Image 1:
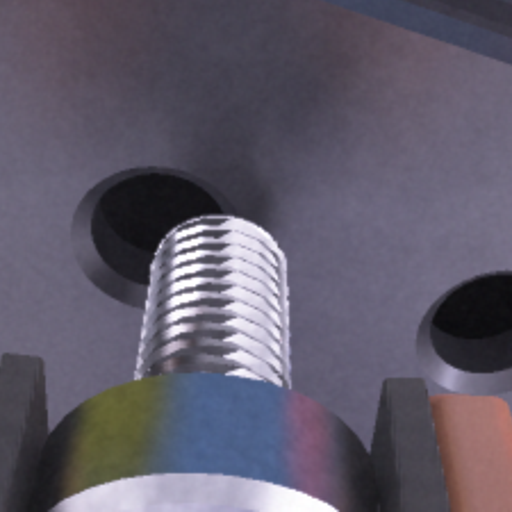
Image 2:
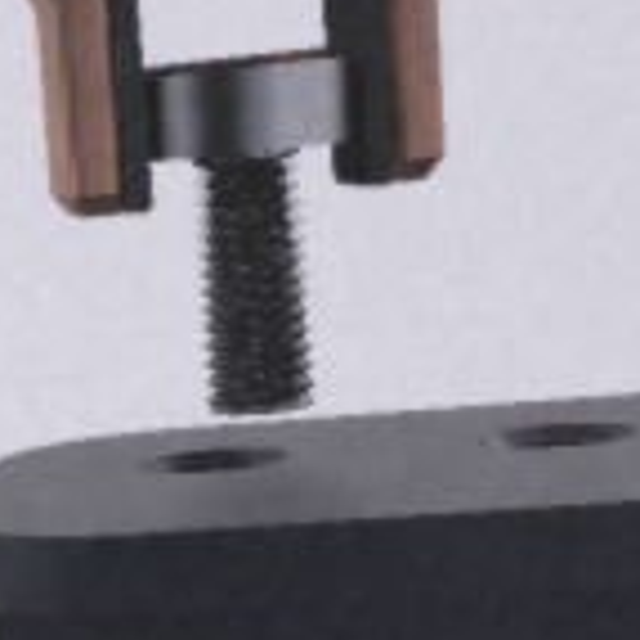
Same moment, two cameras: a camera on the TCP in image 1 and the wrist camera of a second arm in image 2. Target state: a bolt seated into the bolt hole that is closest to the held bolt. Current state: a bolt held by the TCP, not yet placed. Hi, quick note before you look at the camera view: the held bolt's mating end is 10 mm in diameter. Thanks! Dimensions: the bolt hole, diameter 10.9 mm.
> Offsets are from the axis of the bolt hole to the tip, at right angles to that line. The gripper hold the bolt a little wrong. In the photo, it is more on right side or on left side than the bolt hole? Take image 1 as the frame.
Right side

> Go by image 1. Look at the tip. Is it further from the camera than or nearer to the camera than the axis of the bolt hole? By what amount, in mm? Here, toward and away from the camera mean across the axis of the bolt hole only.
1 mm nearer

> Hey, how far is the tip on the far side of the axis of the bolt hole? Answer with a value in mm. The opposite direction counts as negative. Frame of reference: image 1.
-1
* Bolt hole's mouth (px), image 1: (157, 242)
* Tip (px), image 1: (219, 266)
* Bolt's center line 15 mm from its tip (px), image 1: (211, 402)
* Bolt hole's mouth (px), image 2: (214, 460)
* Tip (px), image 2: (262, 408)
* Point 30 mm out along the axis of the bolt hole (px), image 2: (190, 122)
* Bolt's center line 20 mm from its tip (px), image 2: (246, 184)
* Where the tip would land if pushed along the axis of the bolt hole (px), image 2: (265, 452)
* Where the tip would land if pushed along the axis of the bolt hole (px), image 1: (221, 236)
